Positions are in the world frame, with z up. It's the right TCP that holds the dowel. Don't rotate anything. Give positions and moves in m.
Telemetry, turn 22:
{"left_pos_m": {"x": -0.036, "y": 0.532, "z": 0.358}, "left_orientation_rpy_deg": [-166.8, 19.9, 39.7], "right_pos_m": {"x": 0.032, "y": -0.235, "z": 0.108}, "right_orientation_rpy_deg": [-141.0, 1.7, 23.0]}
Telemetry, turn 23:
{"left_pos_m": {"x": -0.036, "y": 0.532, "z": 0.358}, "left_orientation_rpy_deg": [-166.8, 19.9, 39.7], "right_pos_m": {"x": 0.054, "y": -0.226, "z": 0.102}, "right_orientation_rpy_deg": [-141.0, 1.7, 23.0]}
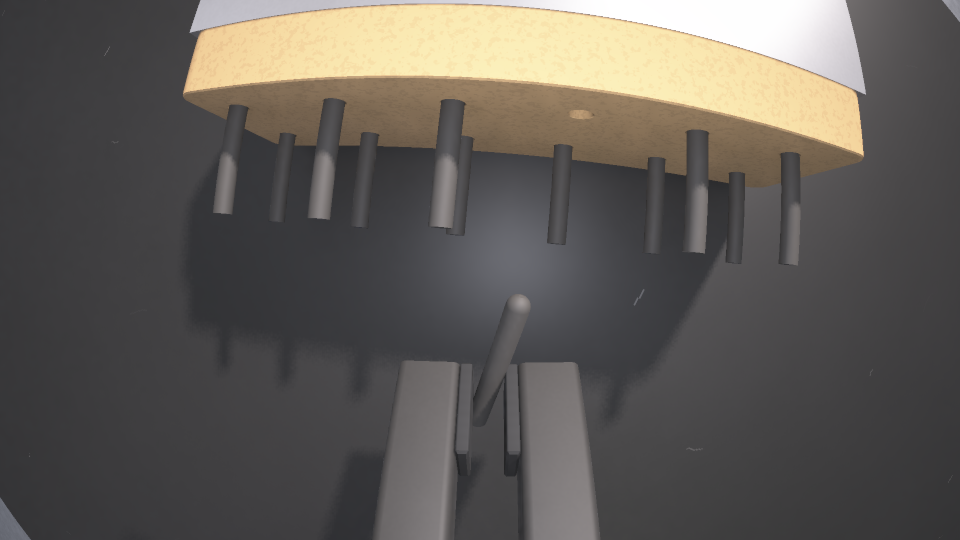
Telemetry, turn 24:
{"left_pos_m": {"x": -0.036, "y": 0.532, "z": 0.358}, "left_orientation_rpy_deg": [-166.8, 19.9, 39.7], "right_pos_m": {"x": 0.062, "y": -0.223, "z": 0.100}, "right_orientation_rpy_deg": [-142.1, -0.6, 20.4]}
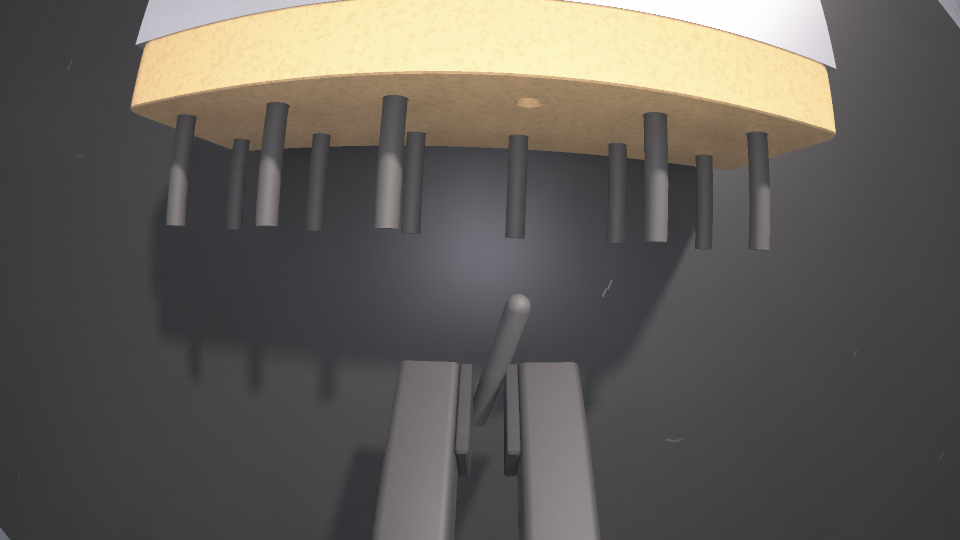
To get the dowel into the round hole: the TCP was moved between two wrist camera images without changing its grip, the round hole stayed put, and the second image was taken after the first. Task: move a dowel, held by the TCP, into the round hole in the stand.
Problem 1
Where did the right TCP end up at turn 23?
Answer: {"x": 0.054, "y": -0.226, "z": 0.102}
